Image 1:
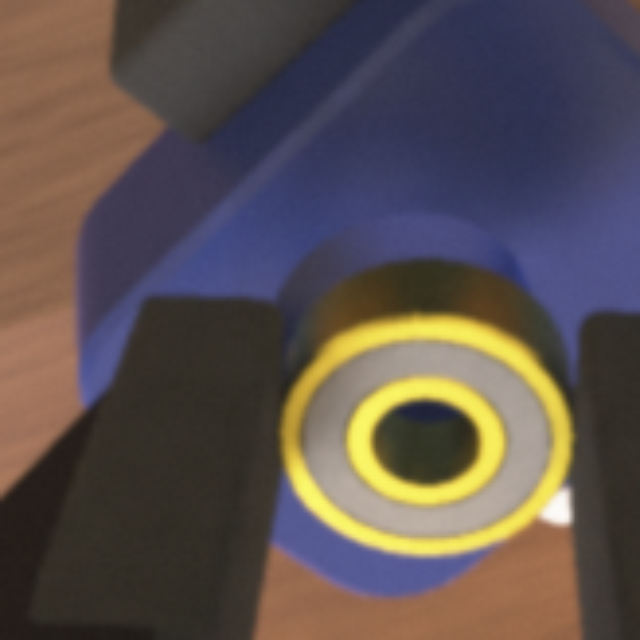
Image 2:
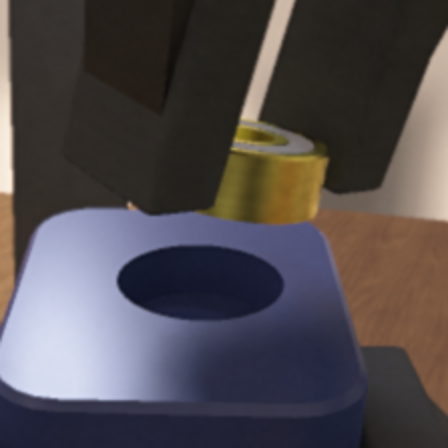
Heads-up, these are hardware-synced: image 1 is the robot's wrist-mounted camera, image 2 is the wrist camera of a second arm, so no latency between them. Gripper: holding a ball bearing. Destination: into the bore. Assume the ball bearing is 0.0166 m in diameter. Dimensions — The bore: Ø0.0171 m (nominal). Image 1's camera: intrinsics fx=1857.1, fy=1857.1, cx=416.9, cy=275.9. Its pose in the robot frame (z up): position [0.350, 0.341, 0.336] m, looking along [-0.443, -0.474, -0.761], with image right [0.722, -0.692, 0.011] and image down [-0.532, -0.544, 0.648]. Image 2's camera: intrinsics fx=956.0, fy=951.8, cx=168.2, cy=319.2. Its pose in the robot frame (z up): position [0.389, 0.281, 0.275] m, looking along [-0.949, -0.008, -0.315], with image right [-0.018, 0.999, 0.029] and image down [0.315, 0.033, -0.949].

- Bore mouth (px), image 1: x=402, y=328
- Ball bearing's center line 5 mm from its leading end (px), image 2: x=239, y=144
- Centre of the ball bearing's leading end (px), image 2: x=229, y=196
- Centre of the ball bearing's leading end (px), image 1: x=428, y=379
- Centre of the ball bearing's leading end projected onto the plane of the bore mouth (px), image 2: x=224, y=291

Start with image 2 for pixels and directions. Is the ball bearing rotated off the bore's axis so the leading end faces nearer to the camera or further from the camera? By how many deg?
Nearer, 7°

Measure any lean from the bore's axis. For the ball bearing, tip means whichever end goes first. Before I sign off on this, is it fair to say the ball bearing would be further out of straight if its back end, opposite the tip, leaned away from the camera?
Yes

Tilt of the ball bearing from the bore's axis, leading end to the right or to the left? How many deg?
Left, 8°

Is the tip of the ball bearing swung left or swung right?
It's swung left.
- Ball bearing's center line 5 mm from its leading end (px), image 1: x=426, y=431
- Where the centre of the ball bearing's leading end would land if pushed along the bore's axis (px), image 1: x=401, y=283
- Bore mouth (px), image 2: x=200, y=280

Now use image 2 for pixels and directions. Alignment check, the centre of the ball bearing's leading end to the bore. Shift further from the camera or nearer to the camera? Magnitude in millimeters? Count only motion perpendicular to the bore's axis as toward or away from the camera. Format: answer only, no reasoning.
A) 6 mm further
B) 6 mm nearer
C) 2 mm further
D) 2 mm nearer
C

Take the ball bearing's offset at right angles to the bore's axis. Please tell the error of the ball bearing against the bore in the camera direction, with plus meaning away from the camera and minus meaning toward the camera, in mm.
-2 mm

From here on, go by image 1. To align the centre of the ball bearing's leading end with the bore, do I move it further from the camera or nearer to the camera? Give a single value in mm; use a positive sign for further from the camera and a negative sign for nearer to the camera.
3

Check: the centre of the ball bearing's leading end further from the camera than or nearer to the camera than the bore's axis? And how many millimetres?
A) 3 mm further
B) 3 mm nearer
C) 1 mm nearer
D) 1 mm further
B
